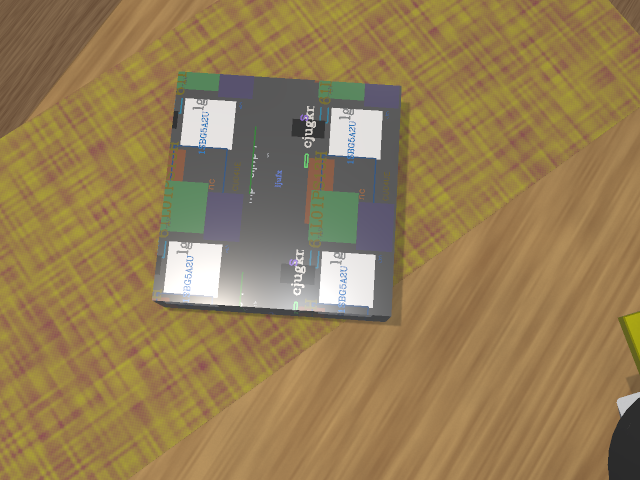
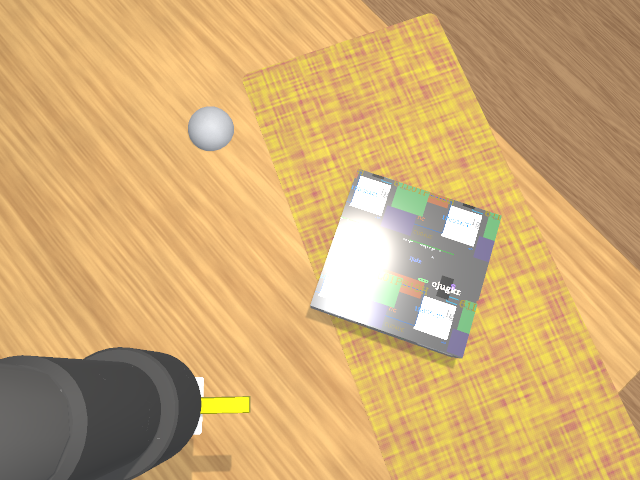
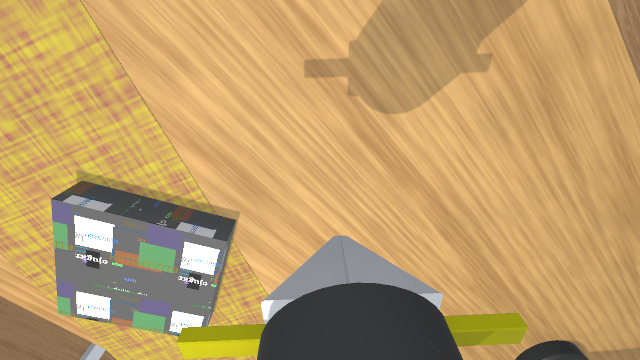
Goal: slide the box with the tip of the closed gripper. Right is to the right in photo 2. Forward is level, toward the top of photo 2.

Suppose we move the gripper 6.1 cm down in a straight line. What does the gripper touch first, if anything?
Nothing
